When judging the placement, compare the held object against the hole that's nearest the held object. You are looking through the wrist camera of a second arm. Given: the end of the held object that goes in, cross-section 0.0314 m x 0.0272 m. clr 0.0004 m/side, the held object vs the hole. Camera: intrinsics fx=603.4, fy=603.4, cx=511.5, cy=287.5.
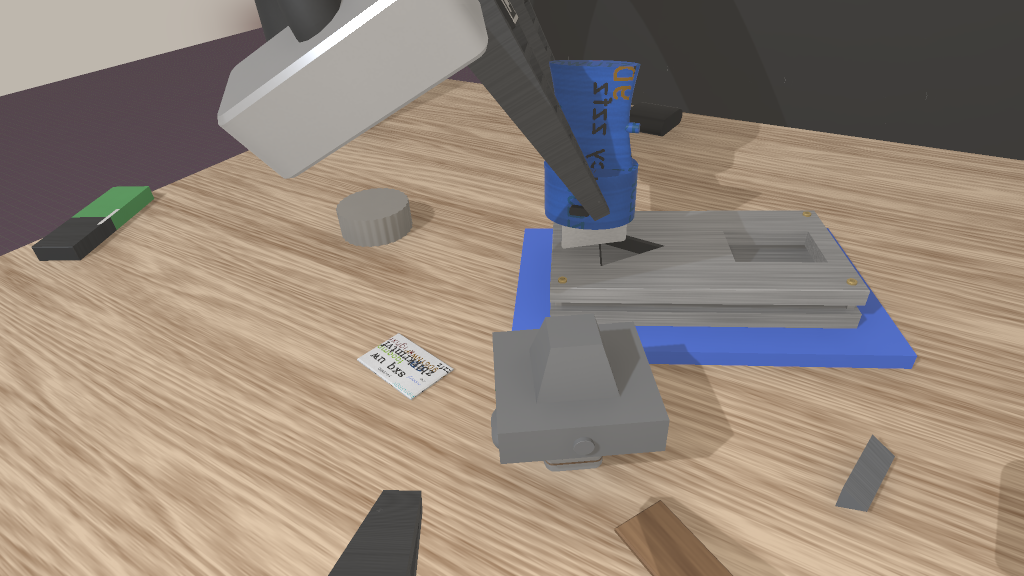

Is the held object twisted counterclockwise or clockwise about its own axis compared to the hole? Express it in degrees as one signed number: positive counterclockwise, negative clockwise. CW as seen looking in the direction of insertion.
-14

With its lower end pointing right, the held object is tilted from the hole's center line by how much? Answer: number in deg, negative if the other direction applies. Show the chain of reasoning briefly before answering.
Lower end at [588, 236]
50 mm back along its center line: [591, 135]
If it were straight, that would be at [591, 137]
The difference has a component of 0.0 px right
At about 2.3 px/mm, that's 0.0 / 2.3 = 0.0 mm
Its rear end leans asin(0.0 / 50) = 0° that way
Answer: 0

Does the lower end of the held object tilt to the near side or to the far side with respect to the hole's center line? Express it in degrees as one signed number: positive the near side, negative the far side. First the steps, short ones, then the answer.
Lower end at [588, 236]
50 mm back along its center line: [591, 135]
If it were straight, that would be at [591, 137]
The difference has a component of 2.4 px to the far side
At about 0.85 px/mm, that's 2.4 / 0.85 = 2.8 mm
Its rear end leans asin(2.8 / 50) = 3° that way, so its lower end points to the near side
Answer: 3

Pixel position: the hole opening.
[620, 245]

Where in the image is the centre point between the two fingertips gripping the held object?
[600, 196]

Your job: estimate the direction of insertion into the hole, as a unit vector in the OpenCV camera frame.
[0.05, 0.82, 0.57]

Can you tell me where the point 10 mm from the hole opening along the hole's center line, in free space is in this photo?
[622, 227]

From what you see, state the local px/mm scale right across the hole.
2.1

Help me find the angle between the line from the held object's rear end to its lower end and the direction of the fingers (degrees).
29°

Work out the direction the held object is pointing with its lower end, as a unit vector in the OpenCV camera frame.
[0.04, 0.85, 0.53]

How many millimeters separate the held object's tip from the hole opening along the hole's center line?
3.9 mm

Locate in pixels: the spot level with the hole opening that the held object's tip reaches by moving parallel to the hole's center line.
[588, 243]
